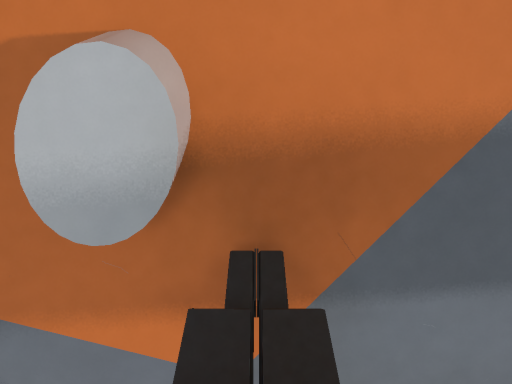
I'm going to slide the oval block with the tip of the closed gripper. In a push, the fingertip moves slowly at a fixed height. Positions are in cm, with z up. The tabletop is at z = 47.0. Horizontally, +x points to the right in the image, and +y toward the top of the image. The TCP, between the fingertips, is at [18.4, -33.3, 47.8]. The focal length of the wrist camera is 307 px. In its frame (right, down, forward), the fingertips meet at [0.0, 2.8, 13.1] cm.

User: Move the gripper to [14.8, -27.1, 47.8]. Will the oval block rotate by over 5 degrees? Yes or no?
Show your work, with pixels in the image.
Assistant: The push goes from [256, 256] to [143, 118].
In the image, it goes mostly up.
The center of mass is at [109, 149].
The push's line passes right of the center of mass.
Pushing up, right of the center of mass, turns it counterclockwise.
Answer: Yes
